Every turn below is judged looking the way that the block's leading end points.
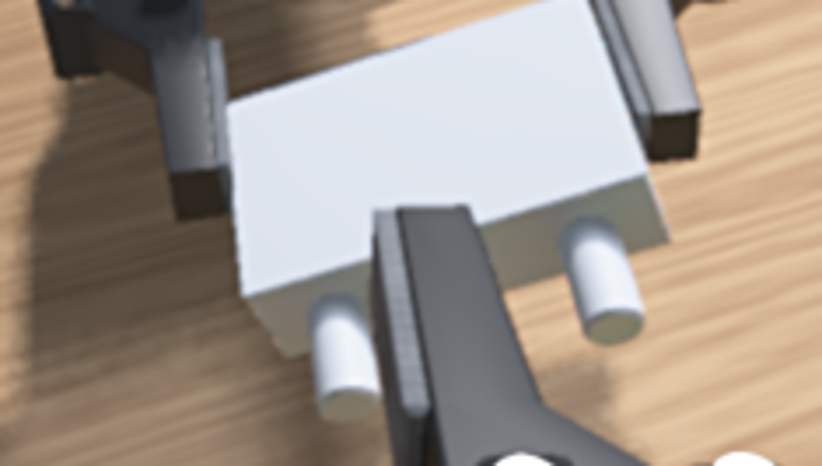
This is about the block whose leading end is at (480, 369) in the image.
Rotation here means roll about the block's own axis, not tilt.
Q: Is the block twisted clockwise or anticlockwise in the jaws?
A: Clockwise

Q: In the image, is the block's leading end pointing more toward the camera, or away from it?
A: Toward

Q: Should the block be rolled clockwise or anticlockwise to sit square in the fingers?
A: Anticlockwise
